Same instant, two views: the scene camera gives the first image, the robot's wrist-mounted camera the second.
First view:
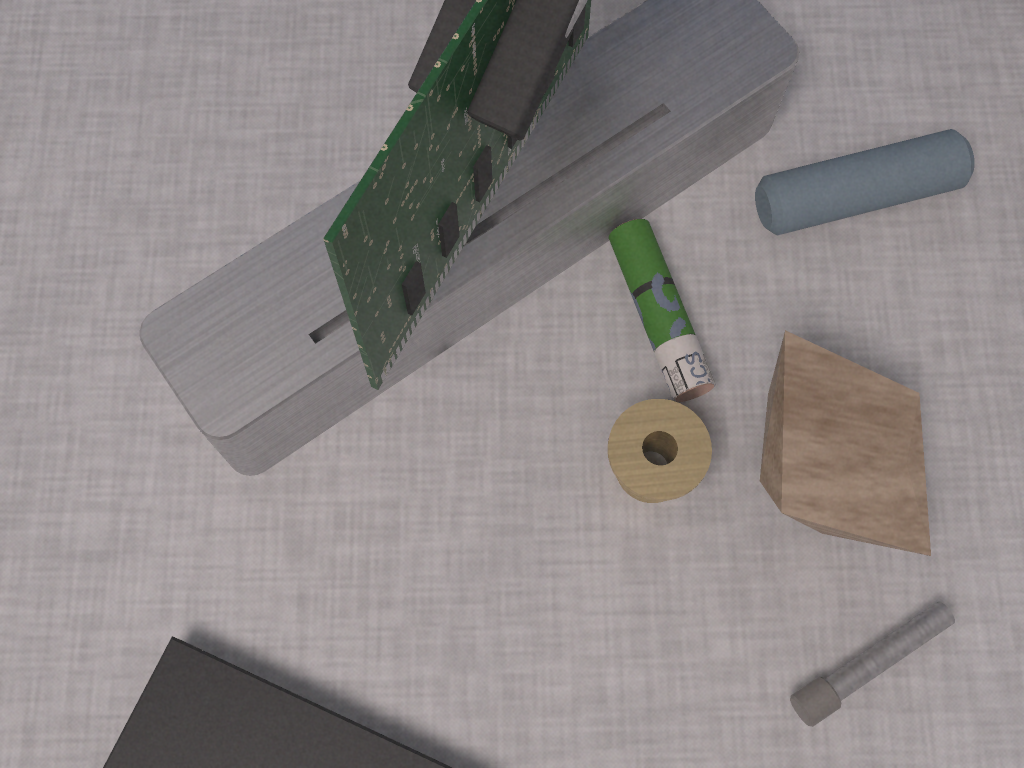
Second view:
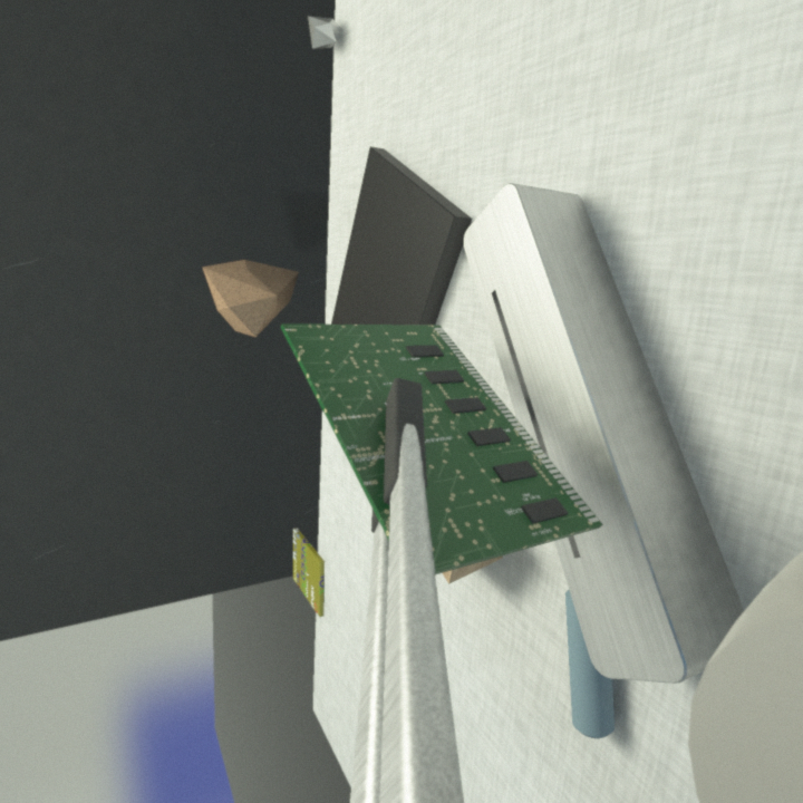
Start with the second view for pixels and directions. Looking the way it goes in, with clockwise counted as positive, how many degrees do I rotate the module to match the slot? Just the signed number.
+26.8
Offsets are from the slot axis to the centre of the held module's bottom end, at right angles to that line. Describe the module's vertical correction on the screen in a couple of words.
Move it down
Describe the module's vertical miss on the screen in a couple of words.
Too far up
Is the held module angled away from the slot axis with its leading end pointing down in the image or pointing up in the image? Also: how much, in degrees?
Up, 0.5°
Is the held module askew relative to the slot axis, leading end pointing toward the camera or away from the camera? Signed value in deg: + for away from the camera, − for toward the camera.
+2.6
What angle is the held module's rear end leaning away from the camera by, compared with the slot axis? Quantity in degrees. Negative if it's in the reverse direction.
-2.6
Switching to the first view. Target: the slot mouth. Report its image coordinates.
(495, 219)
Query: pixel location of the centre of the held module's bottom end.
(485, 202)
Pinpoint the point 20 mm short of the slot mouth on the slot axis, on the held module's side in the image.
(494, 175)
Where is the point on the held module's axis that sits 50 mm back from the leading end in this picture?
(478, 57)
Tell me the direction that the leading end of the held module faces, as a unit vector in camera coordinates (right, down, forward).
[0.01, 0.36, 0.93]
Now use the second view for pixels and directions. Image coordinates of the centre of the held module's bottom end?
(507, 410)
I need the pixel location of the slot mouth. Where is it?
(532, 414)
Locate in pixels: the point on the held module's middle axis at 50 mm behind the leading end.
(375, 423)
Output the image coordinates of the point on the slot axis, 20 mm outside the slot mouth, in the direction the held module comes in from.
(485, 419)
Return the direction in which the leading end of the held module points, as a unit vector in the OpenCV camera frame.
[0.85, -0.07, 0.52]
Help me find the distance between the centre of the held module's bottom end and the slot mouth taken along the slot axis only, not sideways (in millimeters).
10.1 mm
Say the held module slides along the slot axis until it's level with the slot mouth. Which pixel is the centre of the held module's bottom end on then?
(530, 408)
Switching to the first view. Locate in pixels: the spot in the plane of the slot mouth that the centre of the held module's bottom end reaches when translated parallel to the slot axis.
(486, 223)
